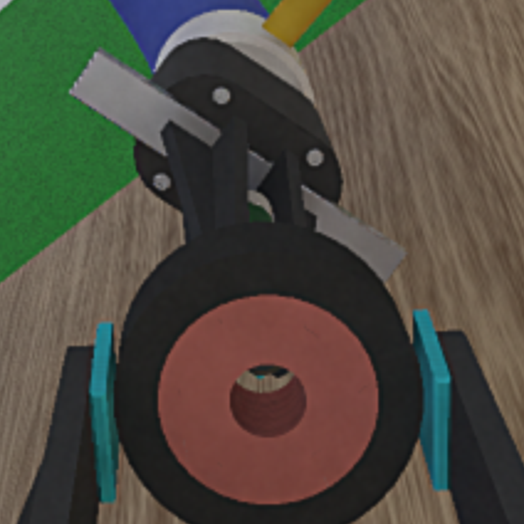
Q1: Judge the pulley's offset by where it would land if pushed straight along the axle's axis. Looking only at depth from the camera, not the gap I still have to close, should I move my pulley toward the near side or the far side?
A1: Toward the far side.
